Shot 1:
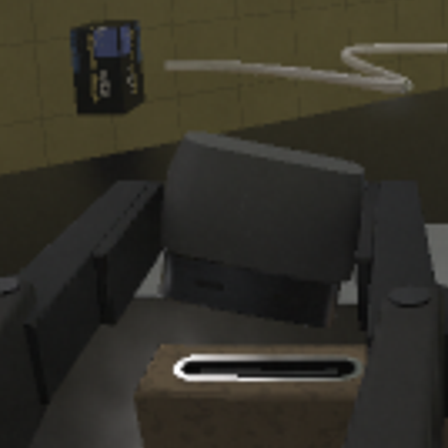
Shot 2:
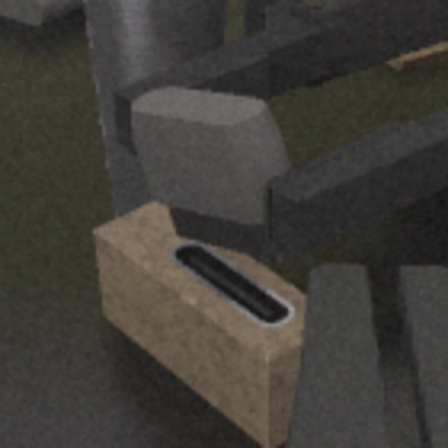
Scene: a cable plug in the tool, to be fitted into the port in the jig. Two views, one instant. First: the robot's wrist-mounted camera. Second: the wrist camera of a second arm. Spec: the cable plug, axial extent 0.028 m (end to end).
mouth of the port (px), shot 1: (267, 368)
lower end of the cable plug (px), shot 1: (245, 309)
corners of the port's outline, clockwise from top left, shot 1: (185, 358), (357, 359), (355, 377), (178, 375)
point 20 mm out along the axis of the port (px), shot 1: (257, 264)
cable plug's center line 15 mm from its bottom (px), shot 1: (260, 227)
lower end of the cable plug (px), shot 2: (235, 242)
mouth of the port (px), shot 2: (229, 282)
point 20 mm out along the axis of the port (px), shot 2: (226, 196)
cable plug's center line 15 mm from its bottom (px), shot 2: (214, 171)
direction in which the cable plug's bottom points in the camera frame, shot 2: [0.23, 0.80, 0.56]
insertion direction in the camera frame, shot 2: [0.00, 0.74, 0.67]
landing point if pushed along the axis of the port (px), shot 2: (236, 290)
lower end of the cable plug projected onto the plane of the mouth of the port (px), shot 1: (252, 367)

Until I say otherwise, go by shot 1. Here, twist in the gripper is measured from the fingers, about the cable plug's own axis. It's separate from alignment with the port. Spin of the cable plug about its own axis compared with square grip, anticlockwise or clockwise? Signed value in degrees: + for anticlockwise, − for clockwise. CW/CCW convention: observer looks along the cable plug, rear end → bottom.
7.5

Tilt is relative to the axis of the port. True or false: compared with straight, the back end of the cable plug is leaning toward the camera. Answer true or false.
false

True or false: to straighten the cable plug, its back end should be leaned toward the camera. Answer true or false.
true

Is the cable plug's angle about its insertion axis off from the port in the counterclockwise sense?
Yes.

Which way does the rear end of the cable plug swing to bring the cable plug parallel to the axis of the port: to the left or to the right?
left

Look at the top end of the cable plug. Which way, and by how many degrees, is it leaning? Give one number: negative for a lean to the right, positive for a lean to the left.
-14.7°

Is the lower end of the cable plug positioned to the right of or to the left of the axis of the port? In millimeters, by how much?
2.6 mm left

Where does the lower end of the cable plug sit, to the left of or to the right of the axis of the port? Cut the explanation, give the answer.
left
